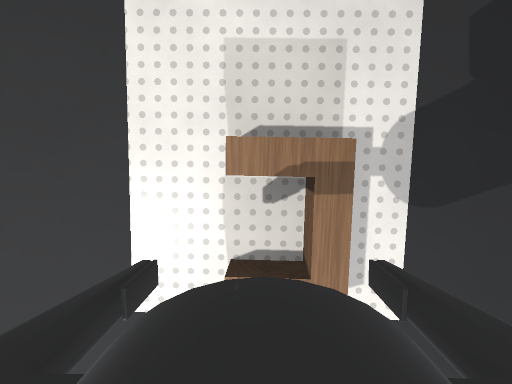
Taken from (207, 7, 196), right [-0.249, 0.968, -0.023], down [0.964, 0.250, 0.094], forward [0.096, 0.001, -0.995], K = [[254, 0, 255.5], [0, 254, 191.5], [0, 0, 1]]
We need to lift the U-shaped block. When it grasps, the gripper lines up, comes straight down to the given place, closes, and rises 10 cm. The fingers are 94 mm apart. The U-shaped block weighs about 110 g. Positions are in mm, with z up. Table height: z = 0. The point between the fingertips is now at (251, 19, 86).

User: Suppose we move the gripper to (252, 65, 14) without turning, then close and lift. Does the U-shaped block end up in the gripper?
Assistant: Yes

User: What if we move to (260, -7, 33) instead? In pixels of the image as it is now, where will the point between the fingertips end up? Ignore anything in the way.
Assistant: (220, 241)

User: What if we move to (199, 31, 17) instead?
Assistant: (298, 165)
